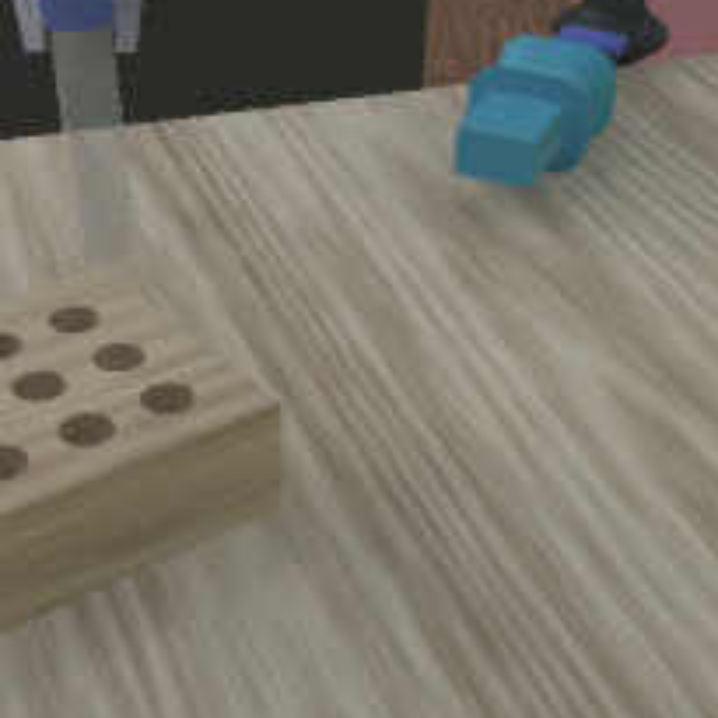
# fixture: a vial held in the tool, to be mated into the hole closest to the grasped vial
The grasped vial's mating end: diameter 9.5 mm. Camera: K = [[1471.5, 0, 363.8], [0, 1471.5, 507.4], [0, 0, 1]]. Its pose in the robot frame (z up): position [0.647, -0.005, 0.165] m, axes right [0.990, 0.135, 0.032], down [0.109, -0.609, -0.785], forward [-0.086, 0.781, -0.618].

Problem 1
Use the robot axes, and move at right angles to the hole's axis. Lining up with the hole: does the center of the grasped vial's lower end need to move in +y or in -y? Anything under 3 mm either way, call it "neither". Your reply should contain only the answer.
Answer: +y
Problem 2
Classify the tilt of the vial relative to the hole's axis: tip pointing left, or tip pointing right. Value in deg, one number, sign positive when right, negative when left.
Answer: 2.0
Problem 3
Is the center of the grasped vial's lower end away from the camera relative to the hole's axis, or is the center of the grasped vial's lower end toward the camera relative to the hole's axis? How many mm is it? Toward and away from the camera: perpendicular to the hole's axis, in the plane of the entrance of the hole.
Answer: toward, 4.9 mm
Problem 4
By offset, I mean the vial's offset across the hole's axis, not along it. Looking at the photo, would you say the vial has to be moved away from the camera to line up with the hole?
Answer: Yes
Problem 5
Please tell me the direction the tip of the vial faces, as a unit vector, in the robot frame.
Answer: [0.04, 0.00, -1.00]
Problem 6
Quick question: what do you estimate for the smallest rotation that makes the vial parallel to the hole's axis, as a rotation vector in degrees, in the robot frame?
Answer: [0, 2, 0]
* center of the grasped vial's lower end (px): [107, 248]
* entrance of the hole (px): [119, 357]
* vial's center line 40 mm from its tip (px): [79, 19]
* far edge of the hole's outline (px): [118, 343]
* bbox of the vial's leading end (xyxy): [83, 237, 132, 260]
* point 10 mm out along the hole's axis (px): [115, 310]
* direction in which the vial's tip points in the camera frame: [0.00, 0.79, 0.62]
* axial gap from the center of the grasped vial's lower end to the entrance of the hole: 25.3 mm
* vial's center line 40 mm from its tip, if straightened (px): [88, 20]
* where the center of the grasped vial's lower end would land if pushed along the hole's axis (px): [118, 371]
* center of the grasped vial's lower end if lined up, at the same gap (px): [109, 235]
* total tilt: 2.1 deg
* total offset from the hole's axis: 5.0 mm
